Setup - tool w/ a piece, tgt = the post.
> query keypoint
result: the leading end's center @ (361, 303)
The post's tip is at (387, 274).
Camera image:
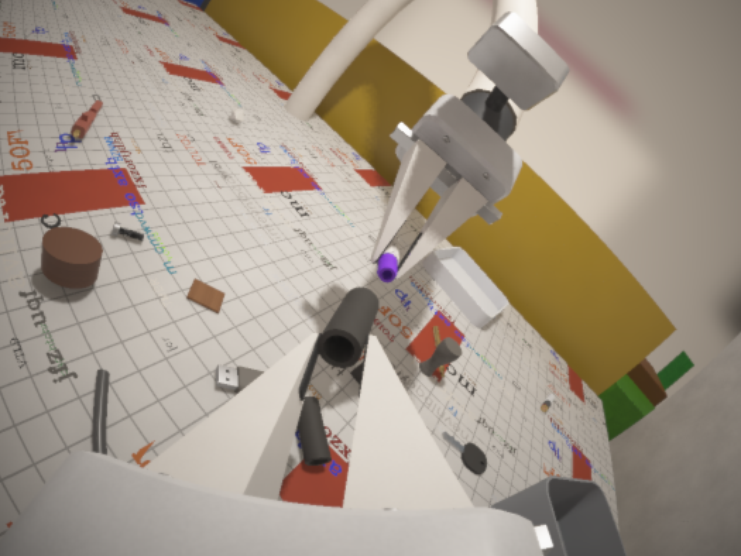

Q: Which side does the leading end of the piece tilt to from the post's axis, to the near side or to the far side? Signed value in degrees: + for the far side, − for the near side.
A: -1
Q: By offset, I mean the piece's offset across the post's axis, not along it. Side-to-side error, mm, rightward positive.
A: -10 mm
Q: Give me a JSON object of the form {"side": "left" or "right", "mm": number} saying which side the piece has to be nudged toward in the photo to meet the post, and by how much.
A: {"side": "right", "mm": 10}
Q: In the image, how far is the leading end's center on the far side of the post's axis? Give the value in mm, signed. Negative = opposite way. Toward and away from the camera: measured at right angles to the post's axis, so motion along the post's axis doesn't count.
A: 6
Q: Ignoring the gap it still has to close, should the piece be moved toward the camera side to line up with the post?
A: Yes
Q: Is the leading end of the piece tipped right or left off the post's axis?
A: right
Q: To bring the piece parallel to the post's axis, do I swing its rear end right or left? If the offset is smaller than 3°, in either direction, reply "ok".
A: right
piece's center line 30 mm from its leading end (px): (345, 336)
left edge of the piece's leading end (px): (344, 299)
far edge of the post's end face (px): (385, 282)
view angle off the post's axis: 19°
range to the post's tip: 18.0 cm
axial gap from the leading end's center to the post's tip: 25 mm
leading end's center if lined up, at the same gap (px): (386, 293)
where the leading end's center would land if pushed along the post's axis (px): (365, 283)
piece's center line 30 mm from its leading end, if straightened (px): (354, 336)
